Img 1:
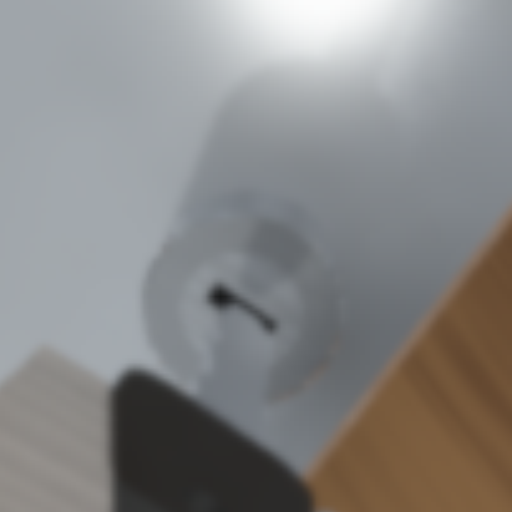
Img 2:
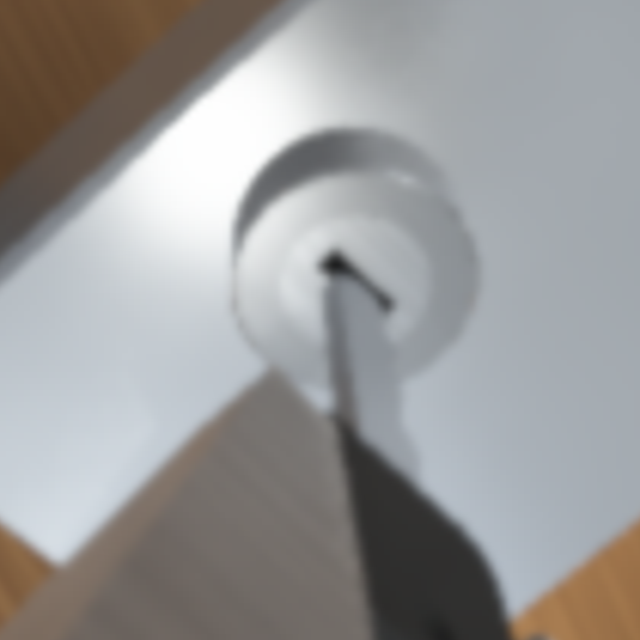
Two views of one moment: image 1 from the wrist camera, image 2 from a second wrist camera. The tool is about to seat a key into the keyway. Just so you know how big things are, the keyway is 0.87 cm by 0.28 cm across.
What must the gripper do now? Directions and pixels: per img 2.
It's lined up and straight, so push it straight in.
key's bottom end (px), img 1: [240, 317]
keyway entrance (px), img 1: [241, 311]
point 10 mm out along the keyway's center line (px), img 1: [234, 341]
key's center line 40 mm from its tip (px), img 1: [200, 485]
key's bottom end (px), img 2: [358, 296]
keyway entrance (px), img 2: [356, 285]
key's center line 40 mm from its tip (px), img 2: [402, 576]
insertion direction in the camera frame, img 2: [-0.13, -0.36, 0.92]
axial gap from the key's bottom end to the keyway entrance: 2.2 mm
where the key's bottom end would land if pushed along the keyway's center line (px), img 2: [356, 285]
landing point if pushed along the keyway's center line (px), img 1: [241, 311]
